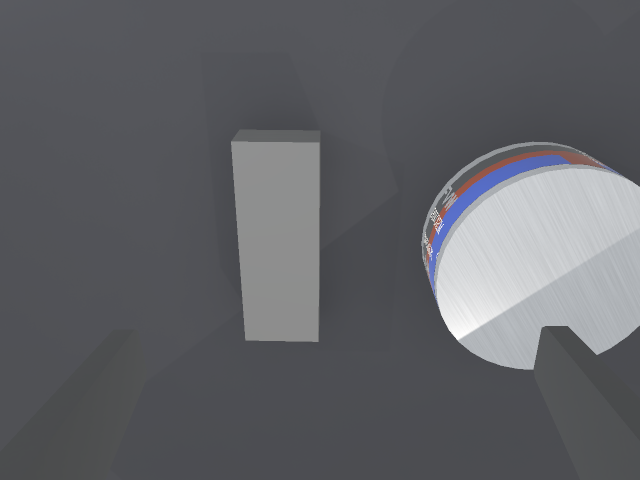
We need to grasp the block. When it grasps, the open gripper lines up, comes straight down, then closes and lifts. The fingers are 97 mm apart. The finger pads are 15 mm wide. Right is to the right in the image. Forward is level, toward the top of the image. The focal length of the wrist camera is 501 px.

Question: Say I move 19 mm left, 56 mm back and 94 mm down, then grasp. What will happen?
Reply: It's held firmly, and lifts cleanly.
